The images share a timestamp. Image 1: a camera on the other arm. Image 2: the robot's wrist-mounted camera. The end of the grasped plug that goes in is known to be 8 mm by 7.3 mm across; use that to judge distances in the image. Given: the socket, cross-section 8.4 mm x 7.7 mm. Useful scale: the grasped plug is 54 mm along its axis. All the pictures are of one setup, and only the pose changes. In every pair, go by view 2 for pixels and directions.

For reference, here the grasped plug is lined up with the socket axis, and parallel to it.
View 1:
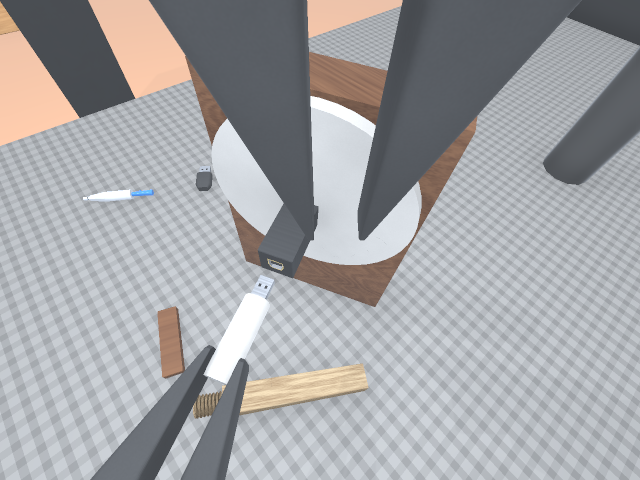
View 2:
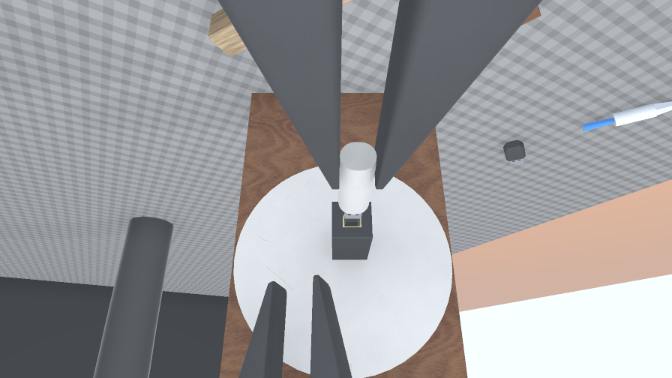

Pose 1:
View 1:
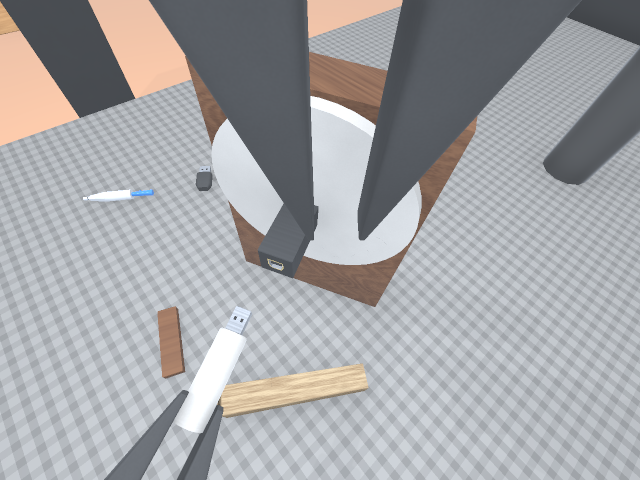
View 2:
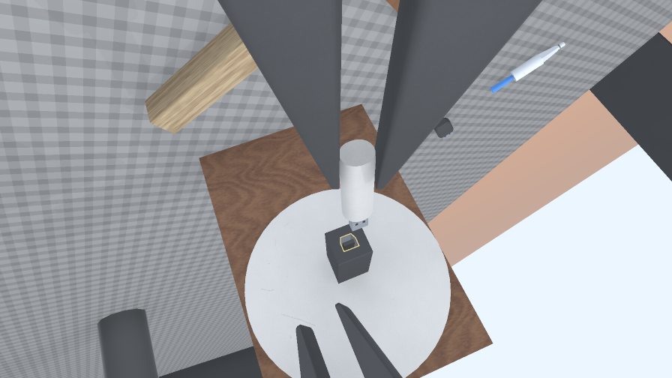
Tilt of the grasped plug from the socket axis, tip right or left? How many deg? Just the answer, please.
2.7 degrees right

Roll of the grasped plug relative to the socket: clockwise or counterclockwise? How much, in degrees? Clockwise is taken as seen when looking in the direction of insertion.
0.5 degrees clockwise

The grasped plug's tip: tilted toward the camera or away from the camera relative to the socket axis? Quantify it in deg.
5.9 degrees toward
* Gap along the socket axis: 30.1 mm
